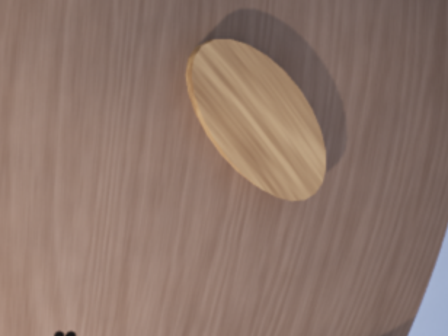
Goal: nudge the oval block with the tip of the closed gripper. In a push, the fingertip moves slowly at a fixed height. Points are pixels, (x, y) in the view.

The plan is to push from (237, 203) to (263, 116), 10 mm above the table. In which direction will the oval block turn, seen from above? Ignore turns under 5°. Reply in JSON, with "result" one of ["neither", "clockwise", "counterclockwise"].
{"result": "neither"}

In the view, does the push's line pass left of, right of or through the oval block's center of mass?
Through it

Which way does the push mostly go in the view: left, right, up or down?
up
